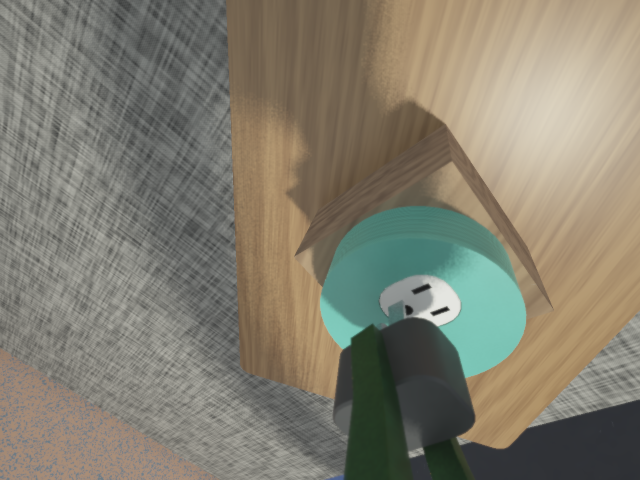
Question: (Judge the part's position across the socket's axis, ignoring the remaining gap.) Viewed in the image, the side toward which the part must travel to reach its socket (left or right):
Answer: Right
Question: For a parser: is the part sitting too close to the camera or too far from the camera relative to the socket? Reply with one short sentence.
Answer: It is too far from the camera.
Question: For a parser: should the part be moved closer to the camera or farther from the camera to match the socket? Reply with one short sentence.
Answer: It should be moved closer to the camera.
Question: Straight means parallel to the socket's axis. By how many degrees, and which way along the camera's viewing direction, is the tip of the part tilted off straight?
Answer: 5° away from the camera
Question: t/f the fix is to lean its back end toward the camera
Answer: false
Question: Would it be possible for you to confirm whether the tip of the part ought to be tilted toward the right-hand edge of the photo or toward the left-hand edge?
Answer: It ought to be tilted toward the right-hand edge.
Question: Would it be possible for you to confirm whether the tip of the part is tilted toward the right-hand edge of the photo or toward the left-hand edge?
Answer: It is tilted toward the left-hand edge.
